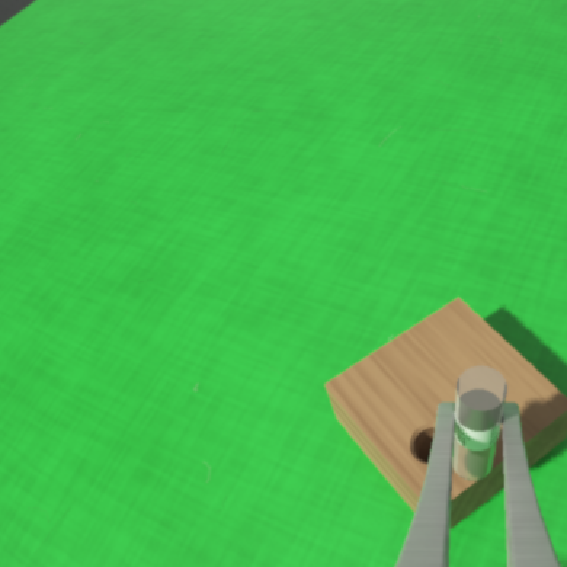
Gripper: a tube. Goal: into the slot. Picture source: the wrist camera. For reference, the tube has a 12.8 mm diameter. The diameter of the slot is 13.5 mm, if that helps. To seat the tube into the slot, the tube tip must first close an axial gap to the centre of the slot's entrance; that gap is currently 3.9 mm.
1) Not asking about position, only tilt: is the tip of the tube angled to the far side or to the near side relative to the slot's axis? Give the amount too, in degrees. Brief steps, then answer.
If it were straight, the tube would be seen about 25° from end-on
It's seen about 22° from end-on
Its rear end leans 25 - 22 = 3° to the near side, so its tip points to the far side
So: Far side, 3°

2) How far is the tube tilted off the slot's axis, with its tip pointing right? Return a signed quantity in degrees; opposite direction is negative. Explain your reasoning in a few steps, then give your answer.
Tip at (472, 462)
30 mm back along its center line: (477, 421)
If it were straight, that would be at (471, 416)
The difference has a component of 5.5 px right
At about 3.64 px/mm, that's 5.5 / 3.64 = 1.5 mm
Its rear end leans asin(1.5 / 30) = 3° that way, so its tip points left
So: -3

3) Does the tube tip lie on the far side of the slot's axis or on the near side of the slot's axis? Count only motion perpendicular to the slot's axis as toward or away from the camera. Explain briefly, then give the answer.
Tip at (472, 462), slot at (433, 443)
Gap along the axis ≈ 3.9 mm
Pushed straight in, it lands at (472, 468)
Its miss has a component of 27.1 px to the near side
Scale that way ≈ 2.77 px/mm
Offset = 27.1 / 2.77 = 9.8 mm
So: Near side

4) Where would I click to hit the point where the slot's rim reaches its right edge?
(454, 442)

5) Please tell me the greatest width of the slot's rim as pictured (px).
41 px

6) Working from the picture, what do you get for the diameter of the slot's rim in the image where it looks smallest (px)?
36 px

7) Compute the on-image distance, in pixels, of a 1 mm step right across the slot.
3.1
